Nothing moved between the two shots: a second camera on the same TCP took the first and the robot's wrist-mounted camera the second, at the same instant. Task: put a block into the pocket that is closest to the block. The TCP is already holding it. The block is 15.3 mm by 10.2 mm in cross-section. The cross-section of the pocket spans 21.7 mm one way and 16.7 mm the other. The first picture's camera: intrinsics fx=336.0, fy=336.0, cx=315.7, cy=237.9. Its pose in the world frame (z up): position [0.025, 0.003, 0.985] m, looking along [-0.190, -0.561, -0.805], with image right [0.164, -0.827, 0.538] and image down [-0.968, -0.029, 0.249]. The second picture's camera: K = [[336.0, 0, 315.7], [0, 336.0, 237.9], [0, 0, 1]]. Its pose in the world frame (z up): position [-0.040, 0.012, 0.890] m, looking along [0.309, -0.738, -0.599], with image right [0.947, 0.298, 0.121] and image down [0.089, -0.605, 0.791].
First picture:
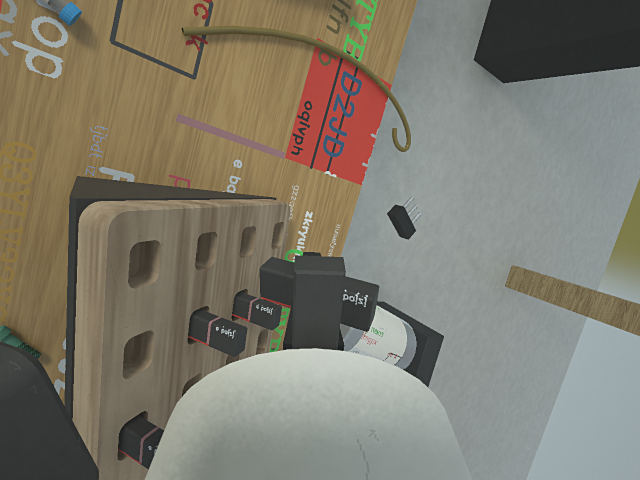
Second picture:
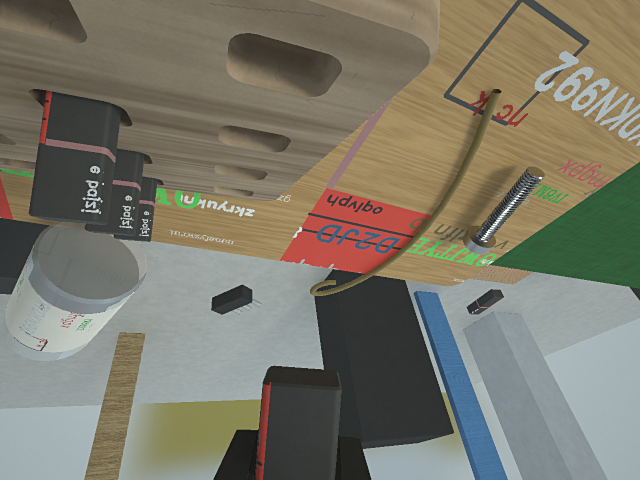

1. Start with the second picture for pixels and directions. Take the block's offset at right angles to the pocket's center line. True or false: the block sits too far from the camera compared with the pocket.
True

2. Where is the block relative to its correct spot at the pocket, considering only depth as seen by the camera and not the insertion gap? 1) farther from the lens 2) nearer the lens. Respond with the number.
1

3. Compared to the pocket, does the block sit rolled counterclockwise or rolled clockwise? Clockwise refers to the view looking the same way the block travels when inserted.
counterclockwise

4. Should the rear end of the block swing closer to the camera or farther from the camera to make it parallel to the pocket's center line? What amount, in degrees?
closer, 3°

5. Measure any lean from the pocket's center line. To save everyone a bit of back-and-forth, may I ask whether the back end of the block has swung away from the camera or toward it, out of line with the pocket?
Away

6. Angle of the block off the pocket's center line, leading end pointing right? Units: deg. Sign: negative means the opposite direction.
1

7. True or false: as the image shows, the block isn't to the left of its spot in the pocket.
True

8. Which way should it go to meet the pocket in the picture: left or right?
Left
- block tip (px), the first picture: [265, 277]
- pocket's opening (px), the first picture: [145, 263]
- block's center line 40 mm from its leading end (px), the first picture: [362, 305]
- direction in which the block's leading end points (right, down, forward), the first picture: [-0.92, -0.22, 0.32]
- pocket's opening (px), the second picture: [283, 69]
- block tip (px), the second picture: [302, 375]
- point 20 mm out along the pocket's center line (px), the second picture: [275, 167]
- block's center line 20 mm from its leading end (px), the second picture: [294, 476]
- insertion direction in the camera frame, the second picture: [0.06, -0.99, 0.09]
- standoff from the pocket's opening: 61 mm
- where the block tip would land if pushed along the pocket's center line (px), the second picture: [321, 90]
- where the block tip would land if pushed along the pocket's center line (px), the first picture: [154, 242]

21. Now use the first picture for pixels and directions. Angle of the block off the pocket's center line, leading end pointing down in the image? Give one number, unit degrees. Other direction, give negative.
1

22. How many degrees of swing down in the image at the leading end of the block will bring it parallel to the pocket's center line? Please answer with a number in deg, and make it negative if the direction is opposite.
-1

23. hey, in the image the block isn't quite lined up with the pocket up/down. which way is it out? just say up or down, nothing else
up
